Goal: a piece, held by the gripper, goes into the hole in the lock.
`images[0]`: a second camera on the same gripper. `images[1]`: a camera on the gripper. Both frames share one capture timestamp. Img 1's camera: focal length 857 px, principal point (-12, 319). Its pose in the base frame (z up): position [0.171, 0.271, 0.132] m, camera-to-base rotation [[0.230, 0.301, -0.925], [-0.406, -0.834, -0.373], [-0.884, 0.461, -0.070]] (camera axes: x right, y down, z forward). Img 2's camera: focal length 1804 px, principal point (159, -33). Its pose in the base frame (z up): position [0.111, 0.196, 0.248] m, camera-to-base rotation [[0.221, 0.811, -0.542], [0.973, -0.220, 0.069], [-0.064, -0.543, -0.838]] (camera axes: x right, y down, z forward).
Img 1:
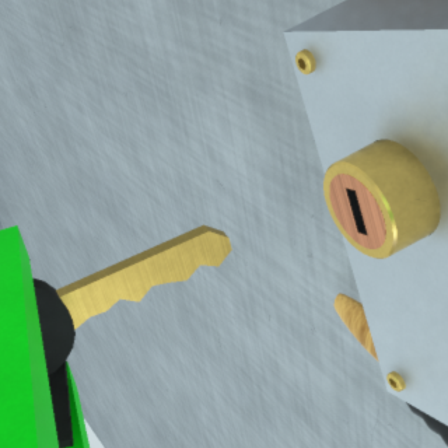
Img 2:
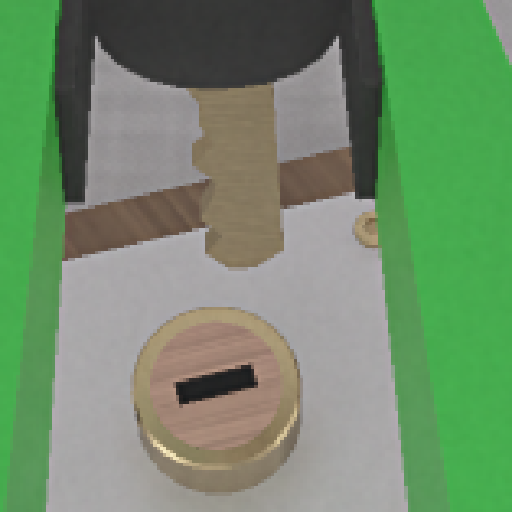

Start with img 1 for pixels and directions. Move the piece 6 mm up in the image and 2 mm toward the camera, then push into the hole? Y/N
No. That move goes the wrong way. Swing the piece's back end 4° down in the image and 8° toward the camera, pivoting on its tip. Twist it 13° counterclockwise, as seen from its back end. Shift the piece 6 mm down in the image and 2 mm toward the camera. Then guide it straight in.
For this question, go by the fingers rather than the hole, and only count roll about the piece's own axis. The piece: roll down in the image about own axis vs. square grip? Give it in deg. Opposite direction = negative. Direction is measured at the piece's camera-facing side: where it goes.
0
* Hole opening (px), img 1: (356, 211)
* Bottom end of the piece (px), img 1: (227, 240)
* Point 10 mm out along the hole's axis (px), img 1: (307, 238)
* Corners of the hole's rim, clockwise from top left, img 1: (345, 187), (355, 190), (368, 235), (358, 232)
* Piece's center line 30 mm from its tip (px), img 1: (69, 310)
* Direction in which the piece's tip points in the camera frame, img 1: [0.91, -0.40, -0.07]
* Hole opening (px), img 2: (216, 384)
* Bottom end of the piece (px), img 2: (242, 258)
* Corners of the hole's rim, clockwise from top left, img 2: (173, 382), (252, 363), (258, 386), (179, 406)
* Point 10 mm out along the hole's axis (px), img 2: (212, 351)
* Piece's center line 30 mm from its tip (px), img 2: (223, 75)
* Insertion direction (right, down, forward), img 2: [0.06, 0.54, 0.84]
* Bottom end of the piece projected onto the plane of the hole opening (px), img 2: (247, 338)
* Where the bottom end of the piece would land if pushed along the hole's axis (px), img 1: (334, 184)
